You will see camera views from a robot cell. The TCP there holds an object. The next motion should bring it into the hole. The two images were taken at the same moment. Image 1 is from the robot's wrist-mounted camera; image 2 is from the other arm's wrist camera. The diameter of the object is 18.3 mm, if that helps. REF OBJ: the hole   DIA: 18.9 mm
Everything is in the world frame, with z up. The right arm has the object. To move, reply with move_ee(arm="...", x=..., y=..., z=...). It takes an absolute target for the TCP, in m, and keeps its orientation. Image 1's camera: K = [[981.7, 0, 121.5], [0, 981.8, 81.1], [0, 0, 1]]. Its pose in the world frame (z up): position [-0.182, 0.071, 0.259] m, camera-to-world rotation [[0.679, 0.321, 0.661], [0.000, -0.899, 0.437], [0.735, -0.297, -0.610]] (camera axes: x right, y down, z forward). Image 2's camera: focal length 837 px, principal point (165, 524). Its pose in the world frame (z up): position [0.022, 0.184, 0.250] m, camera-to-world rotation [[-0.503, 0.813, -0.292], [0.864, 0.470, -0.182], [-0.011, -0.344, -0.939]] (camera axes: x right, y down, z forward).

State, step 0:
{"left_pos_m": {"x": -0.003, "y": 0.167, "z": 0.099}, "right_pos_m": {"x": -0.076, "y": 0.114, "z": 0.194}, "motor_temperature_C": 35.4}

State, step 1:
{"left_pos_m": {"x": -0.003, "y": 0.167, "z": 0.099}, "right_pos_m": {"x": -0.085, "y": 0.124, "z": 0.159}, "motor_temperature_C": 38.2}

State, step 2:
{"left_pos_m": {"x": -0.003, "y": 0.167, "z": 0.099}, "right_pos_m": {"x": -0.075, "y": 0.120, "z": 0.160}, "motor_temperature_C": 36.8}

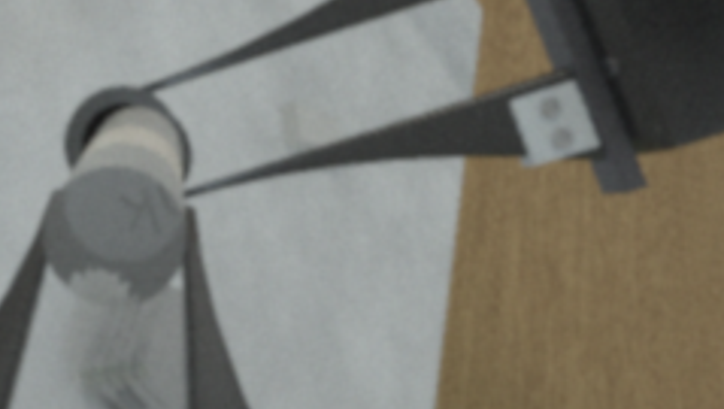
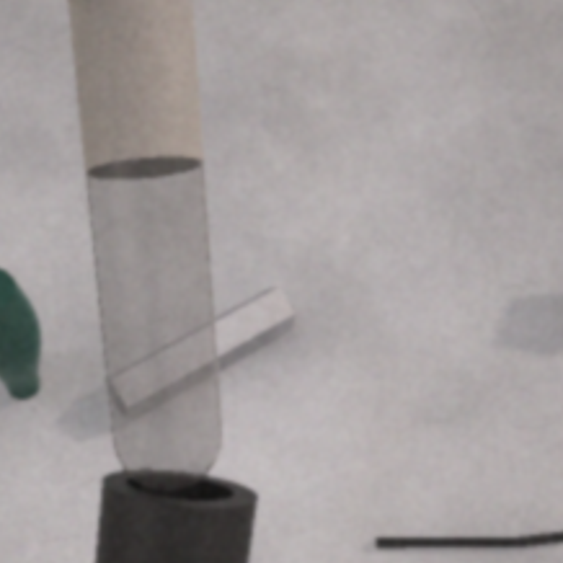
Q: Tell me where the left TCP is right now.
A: {"x": -0.003, "y": 0.167, "z": 0.099}

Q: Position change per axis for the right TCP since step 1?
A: {"x": 0.010, "y": -0.004, "z": 0.001}

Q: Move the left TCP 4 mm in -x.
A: move_ee(arm="left", x=-0.007, y=0.167, z=0.099)
